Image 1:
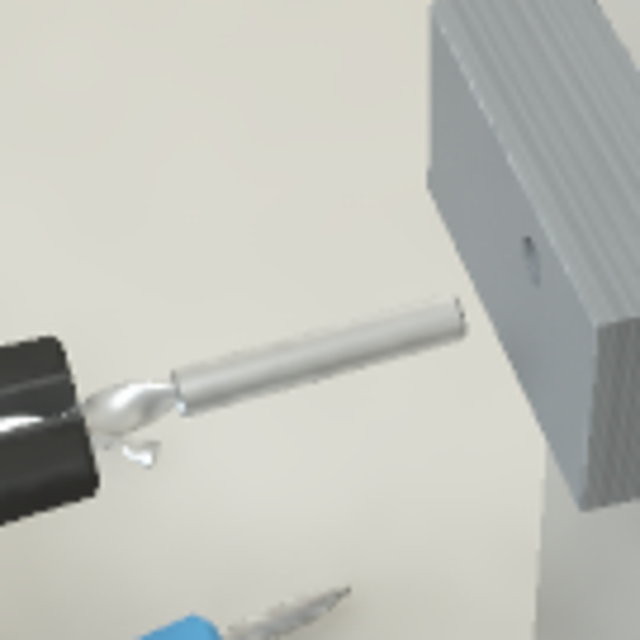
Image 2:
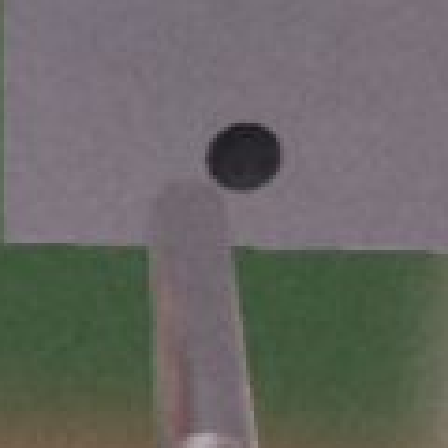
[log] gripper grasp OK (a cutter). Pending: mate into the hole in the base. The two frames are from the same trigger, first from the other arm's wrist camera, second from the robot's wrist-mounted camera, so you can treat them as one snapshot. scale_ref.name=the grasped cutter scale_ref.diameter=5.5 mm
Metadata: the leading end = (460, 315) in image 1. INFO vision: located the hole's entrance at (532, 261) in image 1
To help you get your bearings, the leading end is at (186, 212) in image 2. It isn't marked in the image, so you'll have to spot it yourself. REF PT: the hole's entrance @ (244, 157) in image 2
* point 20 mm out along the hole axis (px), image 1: (359, 300)
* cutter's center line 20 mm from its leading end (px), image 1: (284, 364)
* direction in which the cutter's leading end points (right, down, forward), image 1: [0.95, -0.26, 0.15]
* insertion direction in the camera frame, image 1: [0.96, -0.22, 0.16]
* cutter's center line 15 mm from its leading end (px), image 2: (195, 318)
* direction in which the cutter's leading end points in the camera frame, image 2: [0.05, -0.55, 0.84]
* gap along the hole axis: 10 mm
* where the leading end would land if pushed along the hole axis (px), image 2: (179, 148)
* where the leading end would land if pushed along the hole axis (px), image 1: (547, 296)
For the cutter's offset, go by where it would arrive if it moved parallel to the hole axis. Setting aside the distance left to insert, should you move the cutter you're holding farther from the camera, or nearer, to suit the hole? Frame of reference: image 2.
Farther
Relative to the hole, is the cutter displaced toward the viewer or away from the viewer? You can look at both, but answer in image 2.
Toward the viewer
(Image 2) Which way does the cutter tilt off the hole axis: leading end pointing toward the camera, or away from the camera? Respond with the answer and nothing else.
away
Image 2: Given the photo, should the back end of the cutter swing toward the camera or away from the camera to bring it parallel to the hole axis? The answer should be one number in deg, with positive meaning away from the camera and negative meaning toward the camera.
3
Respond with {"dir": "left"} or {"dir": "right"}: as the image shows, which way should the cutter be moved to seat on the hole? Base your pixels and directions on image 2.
{"dir": "right"}
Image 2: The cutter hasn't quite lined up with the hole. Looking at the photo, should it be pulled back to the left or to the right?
It should be pulled back to the right.
